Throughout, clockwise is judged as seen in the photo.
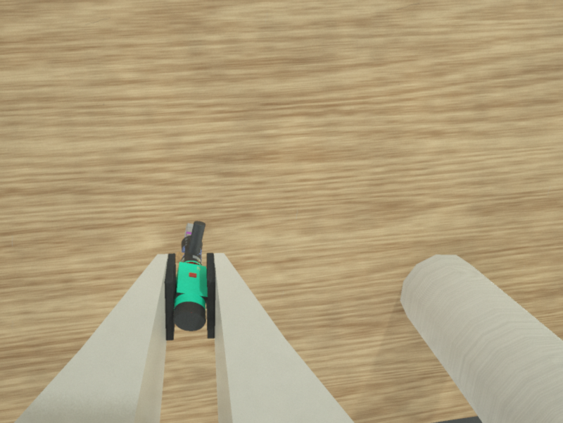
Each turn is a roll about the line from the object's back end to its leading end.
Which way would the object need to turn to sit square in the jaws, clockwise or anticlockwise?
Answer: anticlockwise
